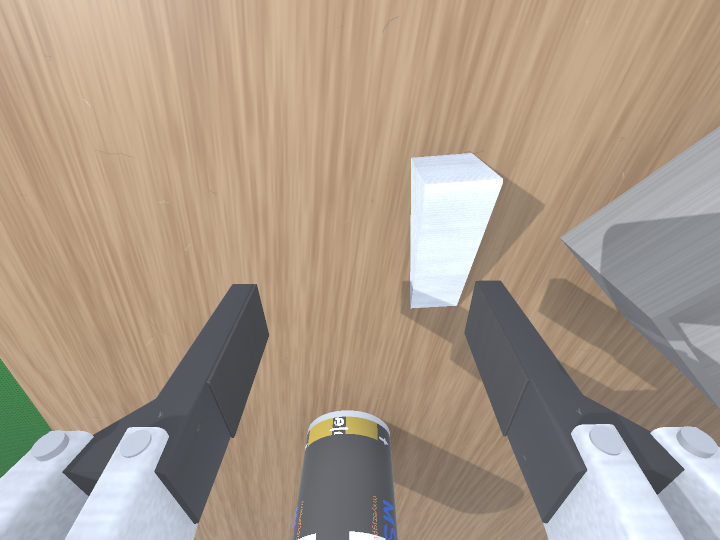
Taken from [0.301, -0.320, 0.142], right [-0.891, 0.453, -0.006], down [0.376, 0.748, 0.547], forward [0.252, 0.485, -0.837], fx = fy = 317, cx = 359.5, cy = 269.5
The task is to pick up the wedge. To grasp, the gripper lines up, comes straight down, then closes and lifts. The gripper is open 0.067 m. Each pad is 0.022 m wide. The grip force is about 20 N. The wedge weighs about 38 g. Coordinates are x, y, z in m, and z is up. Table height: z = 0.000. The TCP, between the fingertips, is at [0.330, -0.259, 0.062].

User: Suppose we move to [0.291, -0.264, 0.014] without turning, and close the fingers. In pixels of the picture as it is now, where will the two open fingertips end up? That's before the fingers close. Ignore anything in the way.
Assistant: [364, 195] and [526, 192]

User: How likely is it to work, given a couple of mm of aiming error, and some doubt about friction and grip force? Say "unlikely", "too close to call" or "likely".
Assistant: likely
